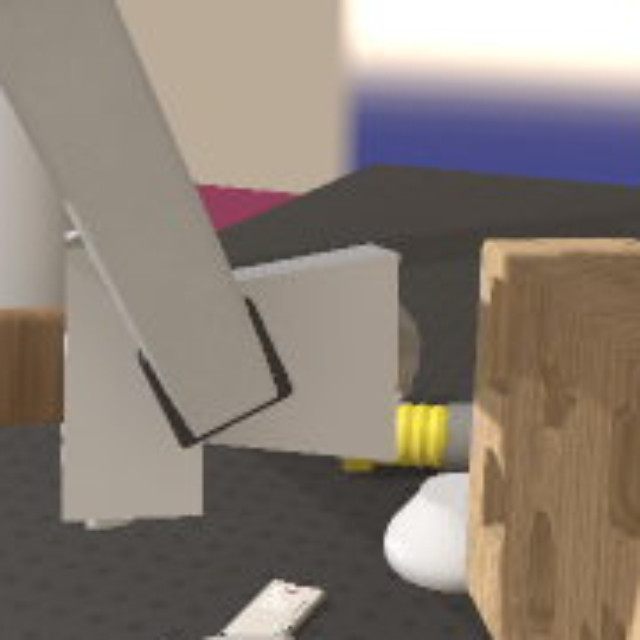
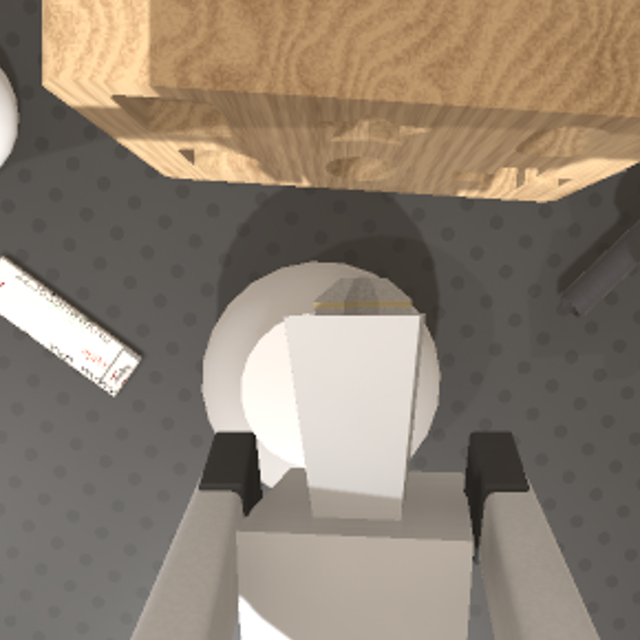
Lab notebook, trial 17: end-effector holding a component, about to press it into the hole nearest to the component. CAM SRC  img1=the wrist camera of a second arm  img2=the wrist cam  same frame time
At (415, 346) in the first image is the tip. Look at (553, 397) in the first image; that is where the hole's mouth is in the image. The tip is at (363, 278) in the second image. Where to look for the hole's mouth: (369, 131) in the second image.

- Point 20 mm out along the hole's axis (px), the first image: (447, 403)
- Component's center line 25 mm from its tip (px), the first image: (271, 353)
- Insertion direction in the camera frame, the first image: [0.95, 0.01, 0.30]
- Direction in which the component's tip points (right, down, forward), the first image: [0.93, 0.01, 0.37]
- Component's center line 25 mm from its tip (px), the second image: (364, 424)
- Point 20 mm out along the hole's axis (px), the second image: (361, 245)
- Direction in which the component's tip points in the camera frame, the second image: [-0.01, -0.99, -0.13]
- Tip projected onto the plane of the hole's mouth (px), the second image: (375, 114)
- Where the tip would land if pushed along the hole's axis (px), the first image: (557, 340)

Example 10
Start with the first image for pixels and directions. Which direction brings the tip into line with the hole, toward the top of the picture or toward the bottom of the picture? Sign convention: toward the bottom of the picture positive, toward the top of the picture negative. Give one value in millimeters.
10.2

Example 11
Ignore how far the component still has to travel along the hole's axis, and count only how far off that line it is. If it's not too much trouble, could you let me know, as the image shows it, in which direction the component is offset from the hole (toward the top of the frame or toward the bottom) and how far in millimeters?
Toward the top of the frame, 10.2 mm

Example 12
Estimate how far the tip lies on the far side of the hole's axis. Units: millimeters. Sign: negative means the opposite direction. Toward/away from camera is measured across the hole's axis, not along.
-4.1

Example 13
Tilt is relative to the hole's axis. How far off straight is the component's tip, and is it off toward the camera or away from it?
4.2°, away from the camera

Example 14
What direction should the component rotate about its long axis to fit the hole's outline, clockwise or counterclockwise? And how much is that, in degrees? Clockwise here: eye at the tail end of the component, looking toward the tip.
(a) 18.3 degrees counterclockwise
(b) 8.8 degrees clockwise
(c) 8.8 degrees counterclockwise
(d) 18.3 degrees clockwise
b

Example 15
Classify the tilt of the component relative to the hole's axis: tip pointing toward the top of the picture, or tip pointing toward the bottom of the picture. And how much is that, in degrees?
0.7 degrees up
